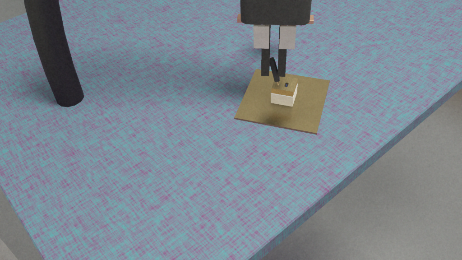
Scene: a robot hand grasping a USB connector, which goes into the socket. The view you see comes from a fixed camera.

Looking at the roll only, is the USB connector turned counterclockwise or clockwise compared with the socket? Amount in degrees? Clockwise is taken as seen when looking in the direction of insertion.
Hard to tell from this view: probably between 18.0° clockwise and 50.0° counterclockwise. A closer look or another angle would help.
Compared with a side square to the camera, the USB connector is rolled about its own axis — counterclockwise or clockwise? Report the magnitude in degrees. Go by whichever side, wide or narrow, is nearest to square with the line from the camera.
Hard to tell from this view: somewhere between 35.0° clockwise and 33.0° counterclockwise. A closer look or another angle would help.
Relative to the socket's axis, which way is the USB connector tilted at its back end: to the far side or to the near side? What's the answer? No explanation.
far side
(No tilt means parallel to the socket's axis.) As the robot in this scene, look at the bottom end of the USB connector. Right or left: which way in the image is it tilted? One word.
right
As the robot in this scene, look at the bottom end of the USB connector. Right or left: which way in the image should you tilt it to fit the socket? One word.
left
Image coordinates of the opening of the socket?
(286, 84)
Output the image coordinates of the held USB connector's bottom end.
(278, 84)
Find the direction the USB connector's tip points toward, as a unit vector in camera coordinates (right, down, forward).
[0.29, 0.84, 0.46]
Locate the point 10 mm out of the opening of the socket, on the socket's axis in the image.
(286, 79)
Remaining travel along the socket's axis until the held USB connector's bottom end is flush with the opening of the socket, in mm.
1.2 mm
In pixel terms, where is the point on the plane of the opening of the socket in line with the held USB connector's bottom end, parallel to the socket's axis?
(278, 85)
